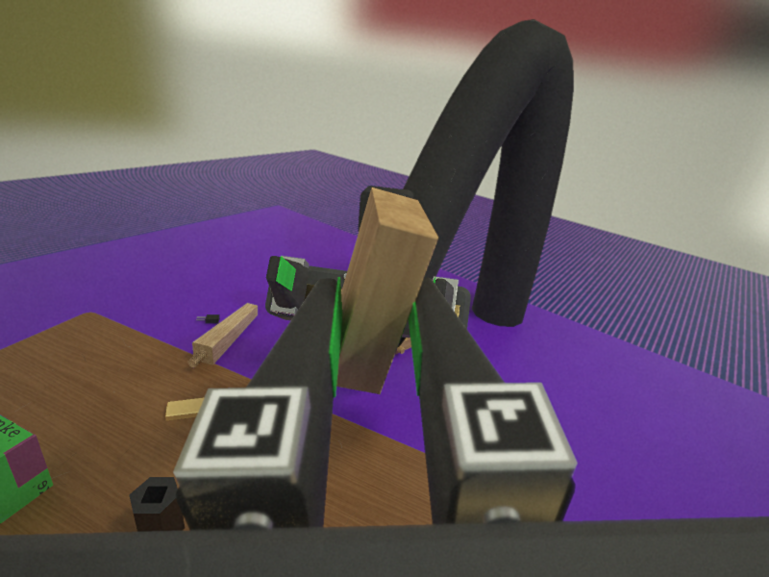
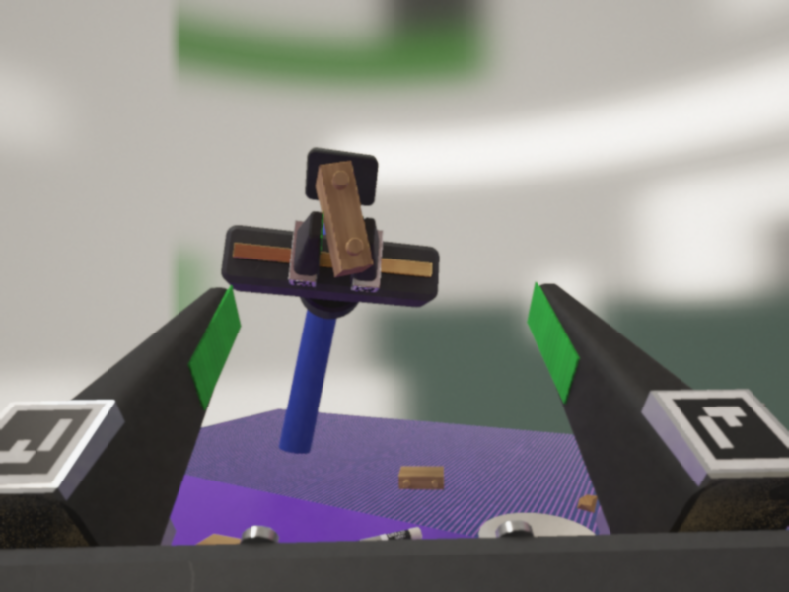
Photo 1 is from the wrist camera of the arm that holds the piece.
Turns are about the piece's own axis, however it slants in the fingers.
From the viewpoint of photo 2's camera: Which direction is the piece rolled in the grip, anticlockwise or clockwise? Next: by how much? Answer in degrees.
anticlockwise, 17 deg

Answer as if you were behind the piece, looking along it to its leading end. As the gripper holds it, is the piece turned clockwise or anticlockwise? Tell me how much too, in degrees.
clockwise, 17 deg

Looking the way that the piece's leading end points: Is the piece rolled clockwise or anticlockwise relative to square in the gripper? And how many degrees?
clockwise, 17 deg

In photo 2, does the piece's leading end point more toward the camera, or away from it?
toward
